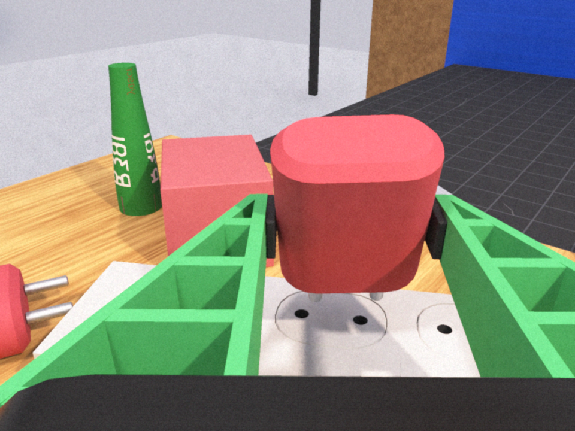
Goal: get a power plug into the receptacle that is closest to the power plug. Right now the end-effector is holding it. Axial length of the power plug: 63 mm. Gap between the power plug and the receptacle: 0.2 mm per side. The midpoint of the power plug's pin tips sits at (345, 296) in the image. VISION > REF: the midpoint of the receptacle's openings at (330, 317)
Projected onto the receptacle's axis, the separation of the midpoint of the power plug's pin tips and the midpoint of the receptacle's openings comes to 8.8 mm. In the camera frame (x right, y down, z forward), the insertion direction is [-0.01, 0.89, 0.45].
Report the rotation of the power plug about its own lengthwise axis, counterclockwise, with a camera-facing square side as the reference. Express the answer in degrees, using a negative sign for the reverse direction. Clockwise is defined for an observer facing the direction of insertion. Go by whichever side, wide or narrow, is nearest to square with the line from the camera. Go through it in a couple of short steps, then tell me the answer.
Across its tip, its midline runs from (308, 297) to (382, 295)
Square to the camera, that would run from (309, 293) to (382, 299)
So it's rolled about 7° counterclockwise
Final answer: 7

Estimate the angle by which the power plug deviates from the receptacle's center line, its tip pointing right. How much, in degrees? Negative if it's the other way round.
0

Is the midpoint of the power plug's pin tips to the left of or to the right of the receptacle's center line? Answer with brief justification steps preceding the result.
Tip at (345, 296), receptacle at (330, 317)
Gap along the axis ≈ 8.8 mm
Pushed straight in, it lands at (344, 318)
Its miss has a component of 13.4 px right
Scale that way ≈ 3.11 px/mm
Offset = 13.4 / 3.11 = 4.3 mm
Final answer: Right

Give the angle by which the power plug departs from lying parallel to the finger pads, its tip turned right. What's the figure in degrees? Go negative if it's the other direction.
2

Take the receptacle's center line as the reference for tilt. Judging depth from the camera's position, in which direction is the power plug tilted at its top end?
Toward the camera's position

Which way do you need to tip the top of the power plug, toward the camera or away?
away

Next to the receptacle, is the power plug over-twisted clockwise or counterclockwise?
counterclockwise

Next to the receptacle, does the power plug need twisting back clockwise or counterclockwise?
clockwise
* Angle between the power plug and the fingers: 72°
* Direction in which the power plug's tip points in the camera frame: [0.04, 0.68, 0.74]
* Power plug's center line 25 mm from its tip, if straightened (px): (350, 226)
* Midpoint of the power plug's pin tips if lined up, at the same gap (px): (332, 294)
